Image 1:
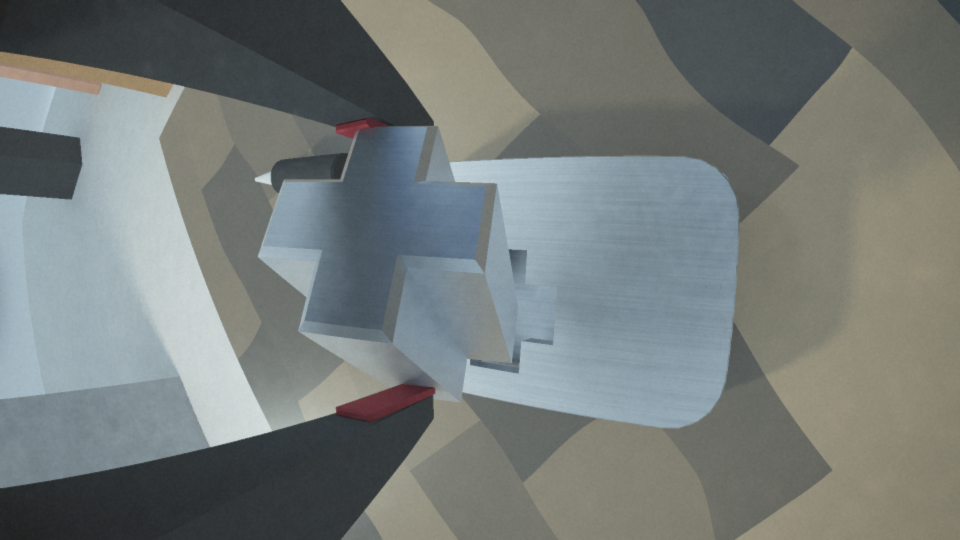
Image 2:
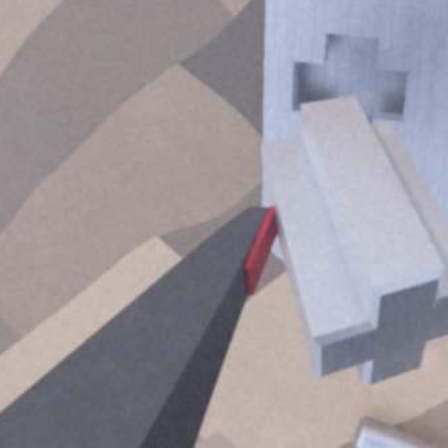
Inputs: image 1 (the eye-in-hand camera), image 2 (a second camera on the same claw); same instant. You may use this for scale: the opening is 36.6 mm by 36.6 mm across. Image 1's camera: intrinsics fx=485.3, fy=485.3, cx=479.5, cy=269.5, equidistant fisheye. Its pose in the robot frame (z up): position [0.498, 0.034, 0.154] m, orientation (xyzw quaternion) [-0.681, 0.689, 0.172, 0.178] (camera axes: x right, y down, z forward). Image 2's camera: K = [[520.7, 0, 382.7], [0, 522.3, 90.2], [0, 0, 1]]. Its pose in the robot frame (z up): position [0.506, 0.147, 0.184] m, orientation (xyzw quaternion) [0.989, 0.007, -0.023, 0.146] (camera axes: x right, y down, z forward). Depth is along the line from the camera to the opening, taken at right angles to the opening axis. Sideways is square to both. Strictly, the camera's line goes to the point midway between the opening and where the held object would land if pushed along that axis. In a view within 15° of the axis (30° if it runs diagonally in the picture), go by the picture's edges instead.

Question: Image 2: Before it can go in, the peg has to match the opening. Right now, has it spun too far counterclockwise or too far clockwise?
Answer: counterclockwise
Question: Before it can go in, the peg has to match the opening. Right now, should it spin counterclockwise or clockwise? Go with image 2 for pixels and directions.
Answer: clockwise
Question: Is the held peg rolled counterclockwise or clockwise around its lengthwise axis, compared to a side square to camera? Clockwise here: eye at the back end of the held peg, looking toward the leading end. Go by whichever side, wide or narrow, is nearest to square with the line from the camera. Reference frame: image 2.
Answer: Clockwise
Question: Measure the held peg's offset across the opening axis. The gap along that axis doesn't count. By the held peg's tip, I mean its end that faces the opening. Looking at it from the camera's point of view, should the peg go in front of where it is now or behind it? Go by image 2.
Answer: front
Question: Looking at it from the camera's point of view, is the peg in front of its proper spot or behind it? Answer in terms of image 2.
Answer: behind
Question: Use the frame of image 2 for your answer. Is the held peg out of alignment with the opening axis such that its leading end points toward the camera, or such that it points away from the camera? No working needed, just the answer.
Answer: Toward
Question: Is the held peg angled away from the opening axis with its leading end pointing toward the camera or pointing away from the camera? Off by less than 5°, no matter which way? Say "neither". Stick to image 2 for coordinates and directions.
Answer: Toward
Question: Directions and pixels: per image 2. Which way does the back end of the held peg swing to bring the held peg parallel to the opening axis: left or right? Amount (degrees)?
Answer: 28.7° left
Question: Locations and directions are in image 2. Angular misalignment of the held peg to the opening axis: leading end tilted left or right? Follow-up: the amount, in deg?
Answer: 28.7° left
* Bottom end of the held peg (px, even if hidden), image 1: (444, 329)
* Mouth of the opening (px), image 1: (497, 309)
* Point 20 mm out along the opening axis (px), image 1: (463, 315)
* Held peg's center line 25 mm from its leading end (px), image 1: (417, 290)
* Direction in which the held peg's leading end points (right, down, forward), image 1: [0.13, 0.40, 0.91]
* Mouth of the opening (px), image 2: (348, 91)
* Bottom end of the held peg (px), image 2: (326, 147)
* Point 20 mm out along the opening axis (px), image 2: (341, 112)
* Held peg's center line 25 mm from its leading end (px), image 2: (356, 221)
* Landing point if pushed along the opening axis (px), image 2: (343, 104)
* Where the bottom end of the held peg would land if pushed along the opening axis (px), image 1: (510, 316)
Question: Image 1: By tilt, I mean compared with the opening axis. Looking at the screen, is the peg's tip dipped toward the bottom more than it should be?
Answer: Yes
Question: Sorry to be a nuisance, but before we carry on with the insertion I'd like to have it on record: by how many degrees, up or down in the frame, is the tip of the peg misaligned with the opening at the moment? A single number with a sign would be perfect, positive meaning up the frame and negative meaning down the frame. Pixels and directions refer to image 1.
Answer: -18.9°
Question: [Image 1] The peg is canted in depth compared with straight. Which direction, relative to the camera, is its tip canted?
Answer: Away from the camera
